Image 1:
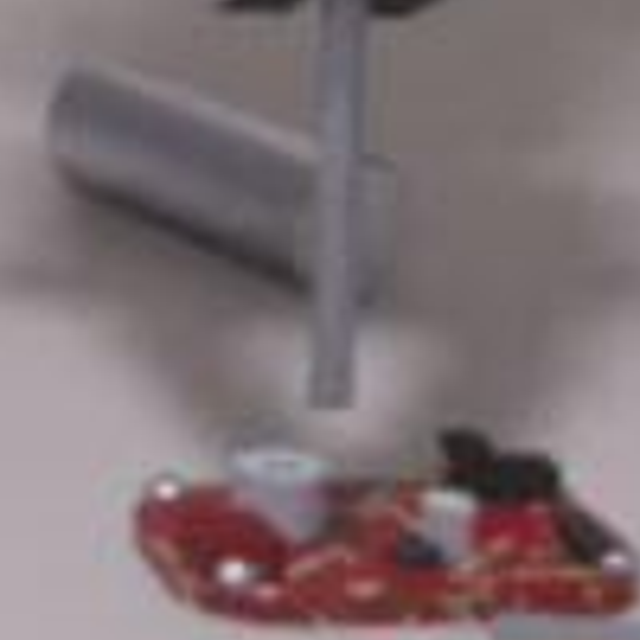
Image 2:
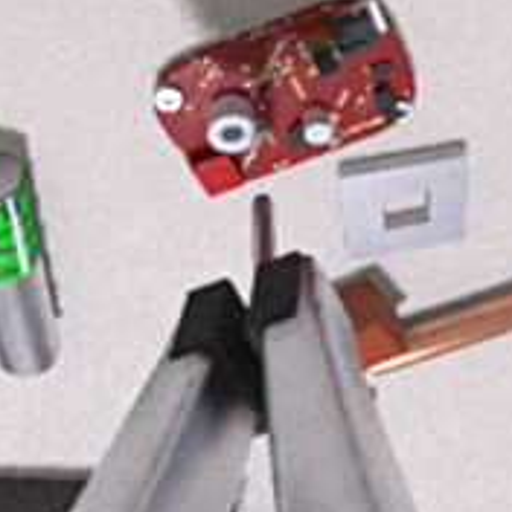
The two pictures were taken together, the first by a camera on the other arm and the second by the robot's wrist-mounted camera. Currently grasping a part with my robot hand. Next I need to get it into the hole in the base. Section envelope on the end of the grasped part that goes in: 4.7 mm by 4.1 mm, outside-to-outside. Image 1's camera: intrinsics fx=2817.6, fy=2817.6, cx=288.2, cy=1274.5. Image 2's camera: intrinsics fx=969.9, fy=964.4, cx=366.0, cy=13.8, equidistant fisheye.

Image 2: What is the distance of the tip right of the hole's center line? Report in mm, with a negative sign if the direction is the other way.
4.6
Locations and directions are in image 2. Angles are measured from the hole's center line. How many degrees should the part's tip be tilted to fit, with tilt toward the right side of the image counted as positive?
-3°
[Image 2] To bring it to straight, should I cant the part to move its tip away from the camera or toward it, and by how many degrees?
Tip toward the camera, 16°
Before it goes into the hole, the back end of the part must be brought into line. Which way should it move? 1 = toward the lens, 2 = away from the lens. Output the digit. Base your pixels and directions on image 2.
2
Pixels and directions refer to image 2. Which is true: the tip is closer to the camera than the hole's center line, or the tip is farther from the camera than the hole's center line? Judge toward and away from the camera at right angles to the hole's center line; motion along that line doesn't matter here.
farther
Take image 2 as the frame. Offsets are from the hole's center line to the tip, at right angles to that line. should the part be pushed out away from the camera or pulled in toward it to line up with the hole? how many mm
pulled in toward the camera, 11.5 mm
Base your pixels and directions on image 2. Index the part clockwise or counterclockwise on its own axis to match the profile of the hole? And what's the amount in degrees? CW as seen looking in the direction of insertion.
Hard to tell from this view: somewhere between 36° clockwise and 5° counterclockwise. I'd look again from closer, or from another side.
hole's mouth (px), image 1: [282, 465]
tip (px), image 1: [330, 410]
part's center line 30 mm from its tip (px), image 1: [341, 95]
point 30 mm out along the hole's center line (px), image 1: [305, 172]
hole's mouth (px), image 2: [232, 134]
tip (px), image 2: [262, 201]
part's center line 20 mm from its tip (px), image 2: [264, 254]
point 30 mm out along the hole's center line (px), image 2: [244, 241]
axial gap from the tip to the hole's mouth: 9.4 mm
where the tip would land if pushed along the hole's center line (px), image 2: [258, 170]
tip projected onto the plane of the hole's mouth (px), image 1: [322, 500]
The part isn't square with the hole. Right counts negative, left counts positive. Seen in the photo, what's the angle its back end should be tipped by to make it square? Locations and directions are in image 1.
-3°
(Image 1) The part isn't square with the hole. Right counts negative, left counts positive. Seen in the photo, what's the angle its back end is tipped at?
3°
